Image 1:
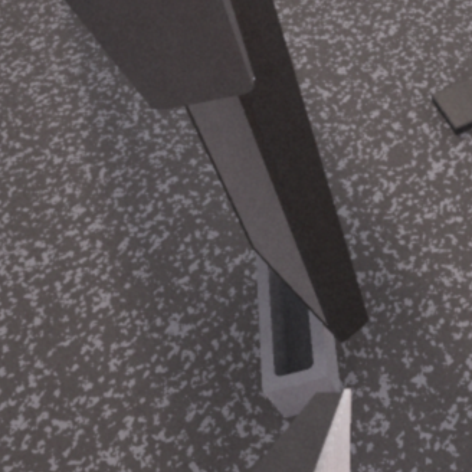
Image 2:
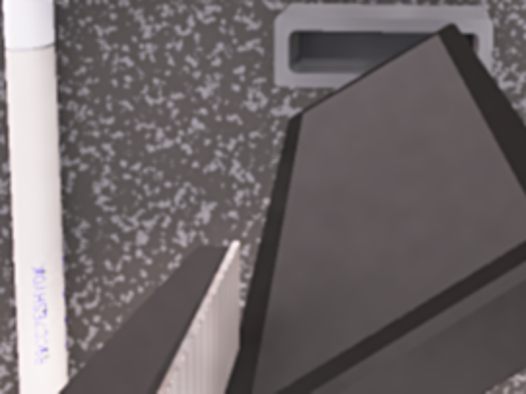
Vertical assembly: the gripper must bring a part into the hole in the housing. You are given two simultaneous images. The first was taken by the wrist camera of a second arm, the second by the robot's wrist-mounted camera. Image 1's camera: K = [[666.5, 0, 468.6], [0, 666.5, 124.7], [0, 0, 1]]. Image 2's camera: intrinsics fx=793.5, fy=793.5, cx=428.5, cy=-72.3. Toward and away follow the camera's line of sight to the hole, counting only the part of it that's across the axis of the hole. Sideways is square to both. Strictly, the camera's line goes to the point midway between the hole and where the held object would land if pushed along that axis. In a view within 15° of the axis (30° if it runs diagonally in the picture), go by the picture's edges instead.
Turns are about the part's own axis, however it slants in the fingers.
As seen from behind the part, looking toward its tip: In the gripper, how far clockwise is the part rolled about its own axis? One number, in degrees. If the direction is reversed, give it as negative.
-31
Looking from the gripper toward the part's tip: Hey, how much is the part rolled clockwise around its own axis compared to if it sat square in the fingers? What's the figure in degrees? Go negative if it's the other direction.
-31
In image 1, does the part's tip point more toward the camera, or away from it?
Away
